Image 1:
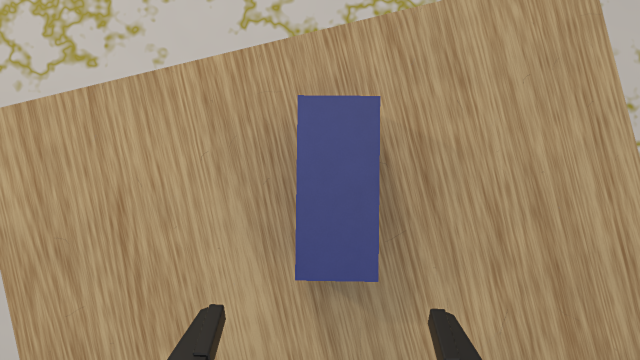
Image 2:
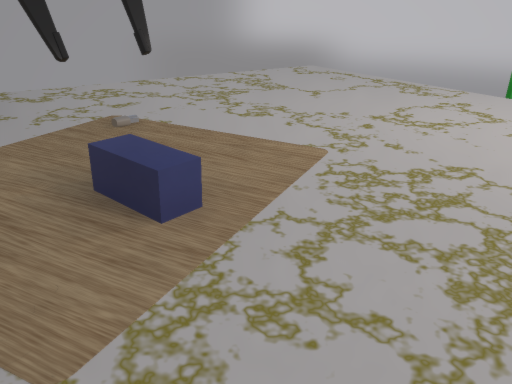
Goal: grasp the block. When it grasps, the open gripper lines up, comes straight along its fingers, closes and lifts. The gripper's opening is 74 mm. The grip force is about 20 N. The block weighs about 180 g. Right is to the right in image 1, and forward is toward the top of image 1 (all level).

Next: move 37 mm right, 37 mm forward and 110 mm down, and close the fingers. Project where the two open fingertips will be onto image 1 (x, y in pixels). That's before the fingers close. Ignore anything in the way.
[327, 202] and [446, 204]

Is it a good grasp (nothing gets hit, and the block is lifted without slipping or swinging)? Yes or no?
No

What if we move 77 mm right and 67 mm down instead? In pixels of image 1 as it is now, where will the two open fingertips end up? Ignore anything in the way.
[405, 275] and [549, 278]

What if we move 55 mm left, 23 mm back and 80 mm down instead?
[161, 312] and [294, 314]

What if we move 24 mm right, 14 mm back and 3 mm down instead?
[290, 346] and [490, 350]
